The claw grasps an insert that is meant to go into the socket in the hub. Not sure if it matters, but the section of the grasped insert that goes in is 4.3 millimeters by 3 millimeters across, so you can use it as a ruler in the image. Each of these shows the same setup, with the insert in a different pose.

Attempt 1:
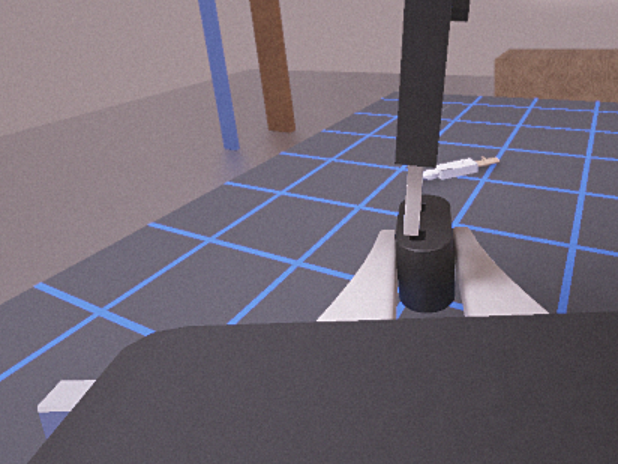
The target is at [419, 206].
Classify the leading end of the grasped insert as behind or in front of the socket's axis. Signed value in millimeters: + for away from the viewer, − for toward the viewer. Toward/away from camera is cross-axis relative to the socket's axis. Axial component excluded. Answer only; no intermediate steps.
-33.0
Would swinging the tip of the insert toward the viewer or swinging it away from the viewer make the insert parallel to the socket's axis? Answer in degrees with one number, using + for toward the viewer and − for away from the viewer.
-6.5
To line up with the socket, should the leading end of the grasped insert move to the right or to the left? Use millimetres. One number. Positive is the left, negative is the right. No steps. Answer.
-2.2
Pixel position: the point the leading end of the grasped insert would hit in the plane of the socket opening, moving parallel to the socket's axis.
[414, 279]

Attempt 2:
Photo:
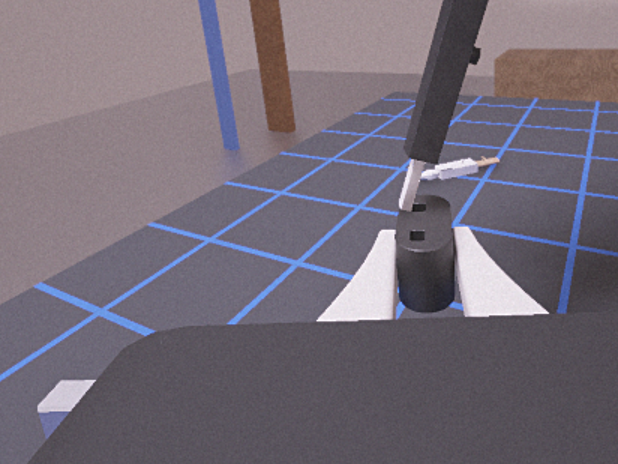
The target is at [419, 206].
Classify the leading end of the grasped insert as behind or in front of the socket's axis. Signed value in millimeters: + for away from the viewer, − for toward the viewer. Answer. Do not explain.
-2.2
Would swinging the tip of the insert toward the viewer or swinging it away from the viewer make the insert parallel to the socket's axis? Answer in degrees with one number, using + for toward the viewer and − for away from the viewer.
-6.5
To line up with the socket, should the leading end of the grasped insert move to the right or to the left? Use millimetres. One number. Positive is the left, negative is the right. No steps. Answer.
-4.1
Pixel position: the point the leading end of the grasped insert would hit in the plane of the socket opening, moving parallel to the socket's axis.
[404, 211]

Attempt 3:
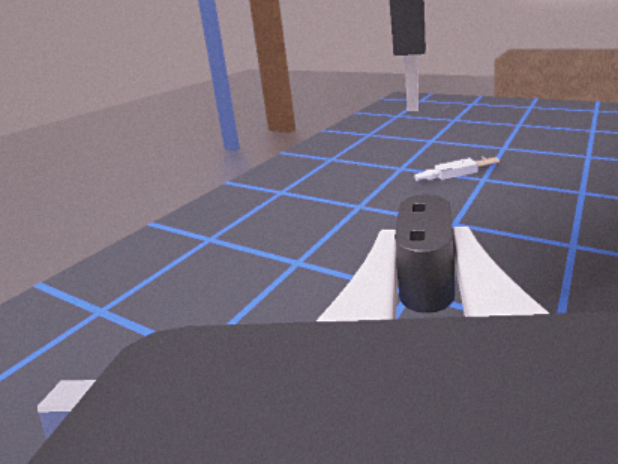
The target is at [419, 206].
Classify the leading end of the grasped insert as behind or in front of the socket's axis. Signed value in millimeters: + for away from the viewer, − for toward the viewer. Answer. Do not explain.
0.0
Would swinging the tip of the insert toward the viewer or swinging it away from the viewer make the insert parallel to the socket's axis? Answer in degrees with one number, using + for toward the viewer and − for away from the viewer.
0.0
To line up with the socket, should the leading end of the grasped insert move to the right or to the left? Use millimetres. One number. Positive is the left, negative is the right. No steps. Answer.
0.0
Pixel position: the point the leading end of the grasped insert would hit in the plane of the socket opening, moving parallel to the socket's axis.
[419, 206]

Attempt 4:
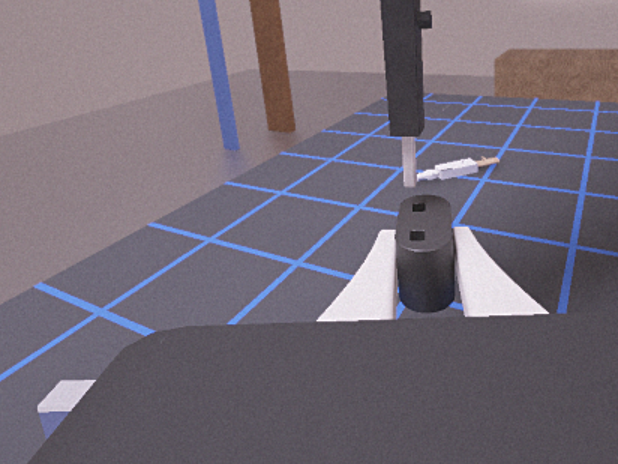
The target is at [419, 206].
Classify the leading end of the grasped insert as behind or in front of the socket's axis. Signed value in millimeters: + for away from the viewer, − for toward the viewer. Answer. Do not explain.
+1.4
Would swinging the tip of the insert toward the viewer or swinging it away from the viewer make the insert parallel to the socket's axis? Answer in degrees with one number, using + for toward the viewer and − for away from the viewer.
-3.2
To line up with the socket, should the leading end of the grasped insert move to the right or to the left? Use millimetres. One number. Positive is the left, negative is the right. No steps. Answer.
-2.0
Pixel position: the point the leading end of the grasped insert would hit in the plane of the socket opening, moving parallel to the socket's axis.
[411, 205]

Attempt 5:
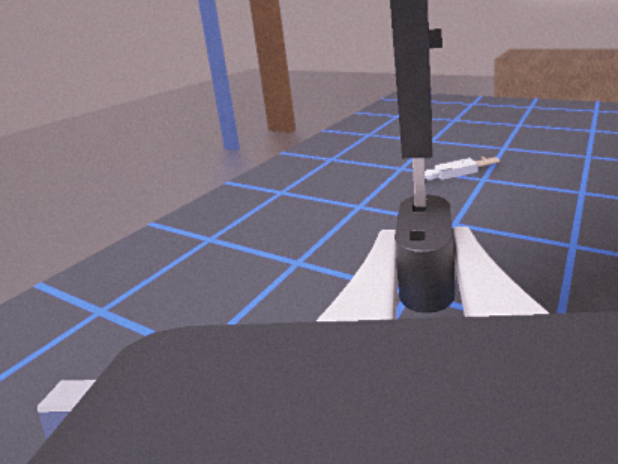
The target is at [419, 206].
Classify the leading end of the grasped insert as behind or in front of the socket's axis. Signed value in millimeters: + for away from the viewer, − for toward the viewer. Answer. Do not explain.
-1.8
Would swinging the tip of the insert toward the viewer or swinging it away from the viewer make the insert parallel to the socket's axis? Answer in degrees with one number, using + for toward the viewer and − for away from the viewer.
0.0
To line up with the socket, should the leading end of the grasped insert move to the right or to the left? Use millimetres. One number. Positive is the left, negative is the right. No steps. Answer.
+0.6
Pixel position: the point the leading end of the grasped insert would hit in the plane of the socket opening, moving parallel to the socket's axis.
[421, 209]

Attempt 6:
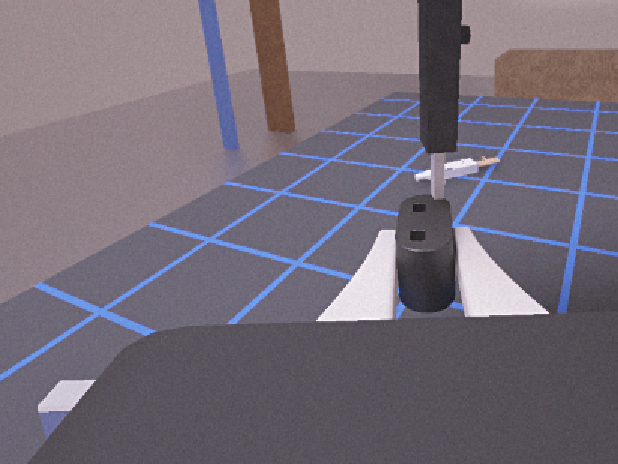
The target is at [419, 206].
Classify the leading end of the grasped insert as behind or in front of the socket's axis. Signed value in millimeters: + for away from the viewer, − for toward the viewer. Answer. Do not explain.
+1.2
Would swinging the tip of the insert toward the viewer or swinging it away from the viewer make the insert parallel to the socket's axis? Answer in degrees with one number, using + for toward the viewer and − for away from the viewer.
+2.9
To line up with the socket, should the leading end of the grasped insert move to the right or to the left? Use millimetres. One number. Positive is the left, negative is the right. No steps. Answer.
+5.4
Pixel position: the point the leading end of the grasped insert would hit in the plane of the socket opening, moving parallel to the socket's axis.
[437, 204]

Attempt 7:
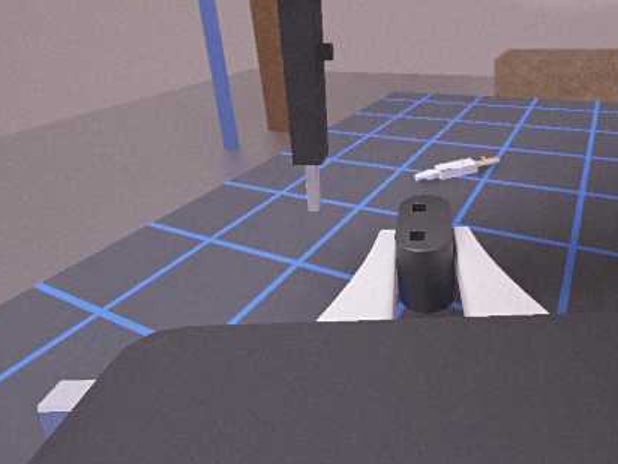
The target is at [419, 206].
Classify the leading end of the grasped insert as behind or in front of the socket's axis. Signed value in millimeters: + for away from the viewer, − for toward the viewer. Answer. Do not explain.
+5.6
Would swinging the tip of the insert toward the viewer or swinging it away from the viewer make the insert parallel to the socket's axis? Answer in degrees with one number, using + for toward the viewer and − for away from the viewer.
-0.3
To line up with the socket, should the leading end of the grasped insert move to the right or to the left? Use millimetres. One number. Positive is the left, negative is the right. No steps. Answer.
-29.9
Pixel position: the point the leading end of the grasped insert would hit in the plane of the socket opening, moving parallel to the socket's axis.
[315, 208]
